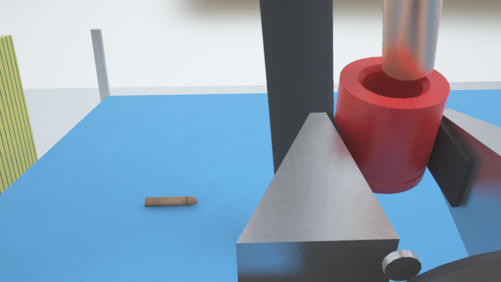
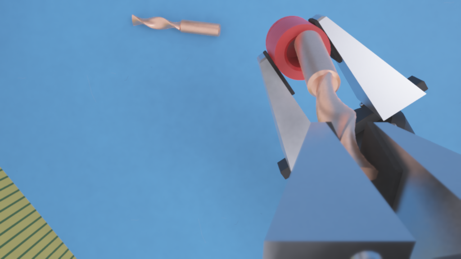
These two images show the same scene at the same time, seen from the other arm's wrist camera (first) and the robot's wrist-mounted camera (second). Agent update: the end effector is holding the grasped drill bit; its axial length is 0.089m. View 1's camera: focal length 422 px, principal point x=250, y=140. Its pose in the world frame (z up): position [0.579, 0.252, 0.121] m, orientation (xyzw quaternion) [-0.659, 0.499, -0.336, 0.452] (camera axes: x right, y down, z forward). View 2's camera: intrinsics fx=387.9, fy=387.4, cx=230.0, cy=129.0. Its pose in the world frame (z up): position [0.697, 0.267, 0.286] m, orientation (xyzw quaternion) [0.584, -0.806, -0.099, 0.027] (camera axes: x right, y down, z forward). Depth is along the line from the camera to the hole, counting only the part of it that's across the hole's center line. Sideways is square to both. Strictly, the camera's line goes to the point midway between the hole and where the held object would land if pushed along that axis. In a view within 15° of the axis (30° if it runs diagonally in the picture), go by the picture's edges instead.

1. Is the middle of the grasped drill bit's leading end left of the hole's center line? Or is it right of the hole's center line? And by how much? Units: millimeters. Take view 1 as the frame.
Right, 2.7 mm
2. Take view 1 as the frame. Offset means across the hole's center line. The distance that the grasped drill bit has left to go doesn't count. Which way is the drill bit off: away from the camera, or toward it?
away
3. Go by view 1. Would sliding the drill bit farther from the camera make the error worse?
Yes
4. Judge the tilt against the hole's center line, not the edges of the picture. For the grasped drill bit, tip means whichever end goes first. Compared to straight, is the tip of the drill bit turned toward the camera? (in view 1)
No
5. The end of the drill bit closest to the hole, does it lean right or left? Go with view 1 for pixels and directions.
It leans right.
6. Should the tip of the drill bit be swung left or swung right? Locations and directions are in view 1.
It should be swung left.
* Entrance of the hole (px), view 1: x=393, y=80
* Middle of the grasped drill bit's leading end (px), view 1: x=407, y=68
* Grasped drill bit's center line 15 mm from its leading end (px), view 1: x=411, y=17
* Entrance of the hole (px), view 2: x=302, y=53
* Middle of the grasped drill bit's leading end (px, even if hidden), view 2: x=307, y=42
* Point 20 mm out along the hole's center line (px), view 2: x=314, y=63
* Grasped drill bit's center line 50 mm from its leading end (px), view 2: x=329, y=100
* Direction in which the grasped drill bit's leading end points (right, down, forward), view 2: [0.00, -0.60, 0.80]
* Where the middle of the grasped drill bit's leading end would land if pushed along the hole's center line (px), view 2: x=306, y=41
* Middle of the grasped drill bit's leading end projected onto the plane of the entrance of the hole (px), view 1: x=406, y=73
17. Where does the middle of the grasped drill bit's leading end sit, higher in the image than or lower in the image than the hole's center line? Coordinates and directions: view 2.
Higher
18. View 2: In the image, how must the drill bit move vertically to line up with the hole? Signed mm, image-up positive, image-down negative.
-5.4 mm
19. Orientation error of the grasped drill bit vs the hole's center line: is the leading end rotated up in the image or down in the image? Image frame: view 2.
Up
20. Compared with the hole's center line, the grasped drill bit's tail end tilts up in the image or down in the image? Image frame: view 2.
Down
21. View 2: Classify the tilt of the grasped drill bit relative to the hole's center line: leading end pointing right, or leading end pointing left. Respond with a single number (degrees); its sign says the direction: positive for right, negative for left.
4
